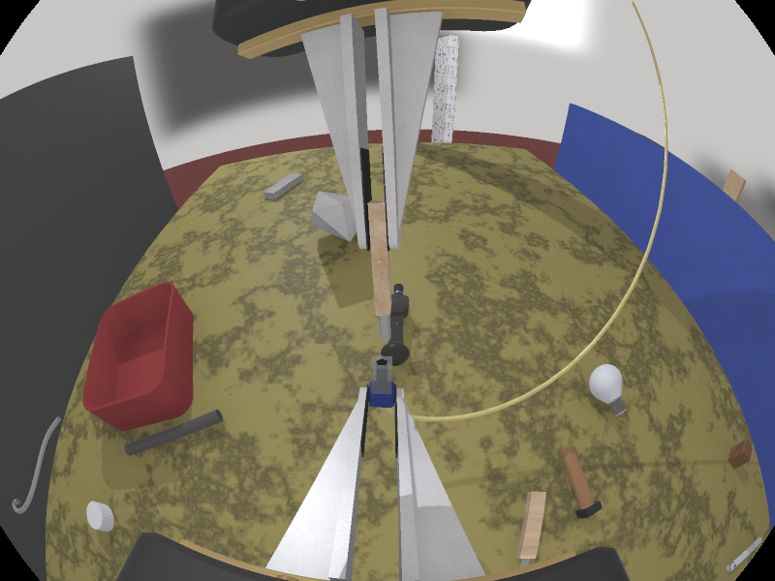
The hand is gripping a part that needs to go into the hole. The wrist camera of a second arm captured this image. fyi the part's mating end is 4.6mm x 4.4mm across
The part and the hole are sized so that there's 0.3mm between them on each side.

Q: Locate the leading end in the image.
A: (385, 339)

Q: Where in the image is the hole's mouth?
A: (381, 362)

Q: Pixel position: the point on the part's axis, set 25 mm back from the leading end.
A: (382, 285)

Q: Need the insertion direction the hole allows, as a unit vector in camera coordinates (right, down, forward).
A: [-0.01, 0.93, 0.38]

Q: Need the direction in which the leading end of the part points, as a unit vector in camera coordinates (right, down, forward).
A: [0.05, 0.92, 0.40]

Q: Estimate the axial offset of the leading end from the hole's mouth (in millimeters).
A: 12

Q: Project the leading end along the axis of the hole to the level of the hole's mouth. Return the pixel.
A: (385, 361)

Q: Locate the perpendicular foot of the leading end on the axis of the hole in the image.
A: (381, 339)

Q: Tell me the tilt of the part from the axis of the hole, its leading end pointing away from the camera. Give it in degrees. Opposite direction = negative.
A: 1.1

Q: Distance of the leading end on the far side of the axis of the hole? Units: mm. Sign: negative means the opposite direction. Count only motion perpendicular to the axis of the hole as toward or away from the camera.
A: 0

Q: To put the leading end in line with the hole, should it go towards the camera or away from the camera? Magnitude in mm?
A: 0 mm

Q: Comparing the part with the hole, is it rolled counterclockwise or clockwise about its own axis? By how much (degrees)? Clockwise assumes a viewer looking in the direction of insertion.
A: Hard to tell from this view: probably between 34.0 degrees clockwise and 5.0 degrees counterclockwise. A closer look or another angle would help.

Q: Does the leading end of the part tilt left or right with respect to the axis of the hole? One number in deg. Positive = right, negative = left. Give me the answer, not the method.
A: 3.3

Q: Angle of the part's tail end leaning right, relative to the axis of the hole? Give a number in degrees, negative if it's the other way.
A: -3.3
